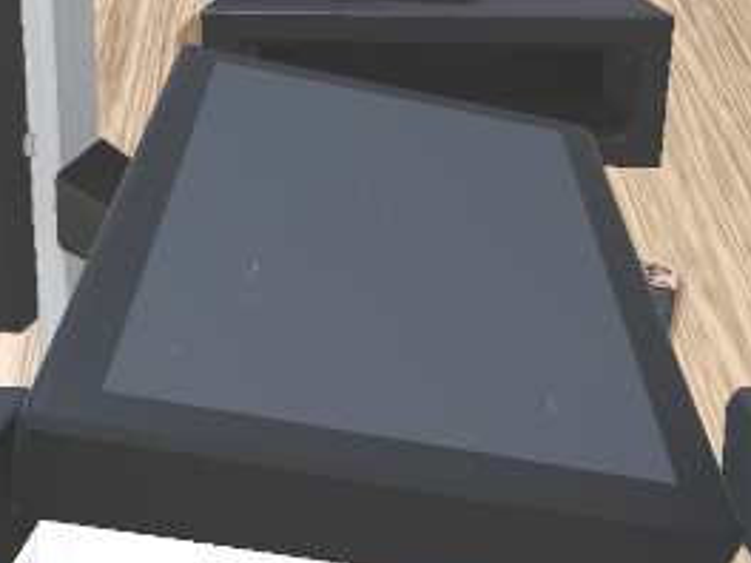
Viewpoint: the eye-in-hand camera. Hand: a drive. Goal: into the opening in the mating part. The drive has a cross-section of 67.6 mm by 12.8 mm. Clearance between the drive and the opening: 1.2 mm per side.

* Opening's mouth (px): [436, 91]
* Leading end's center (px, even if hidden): [383, 118]
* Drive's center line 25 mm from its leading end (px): [383, 197]
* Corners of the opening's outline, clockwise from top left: [237, 46], [636, 51], [629, 134], [240, 130]
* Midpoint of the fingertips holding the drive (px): [385, 443]
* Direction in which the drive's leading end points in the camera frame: [-0.01, -0.50, 0.87]
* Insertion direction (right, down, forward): [0.00, -0.31, 0.95]
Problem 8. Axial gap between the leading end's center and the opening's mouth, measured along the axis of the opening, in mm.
Can't tell exactly from nearly end-on: about 10 to 29 mm. A side view would settle it.
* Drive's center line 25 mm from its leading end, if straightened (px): [380, 163]
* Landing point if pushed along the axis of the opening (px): [384, 96]
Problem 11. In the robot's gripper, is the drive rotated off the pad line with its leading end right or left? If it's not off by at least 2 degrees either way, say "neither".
neither
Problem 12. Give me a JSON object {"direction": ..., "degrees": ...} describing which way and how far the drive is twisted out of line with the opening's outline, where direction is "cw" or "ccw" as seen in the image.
{"direction": "cw", "degrees": 12}
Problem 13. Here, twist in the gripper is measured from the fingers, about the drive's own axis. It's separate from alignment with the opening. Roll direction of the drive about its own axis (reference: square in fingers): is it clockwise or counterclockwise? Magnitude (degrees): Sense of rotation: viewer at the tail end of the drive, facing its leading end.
13 degrees clockwise
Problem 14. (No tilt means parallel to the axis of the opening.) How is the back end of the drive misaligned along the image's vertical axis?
Tilted down
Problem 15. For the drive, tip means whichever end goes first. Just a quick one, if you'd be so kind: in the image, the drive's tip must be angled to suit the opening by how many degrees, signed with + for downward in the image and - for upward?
+12°
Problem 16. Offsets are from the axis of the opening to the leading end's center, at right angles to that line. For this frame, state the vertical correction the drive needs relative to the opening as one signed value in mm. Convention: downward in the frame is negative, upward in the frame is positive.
+1 mm
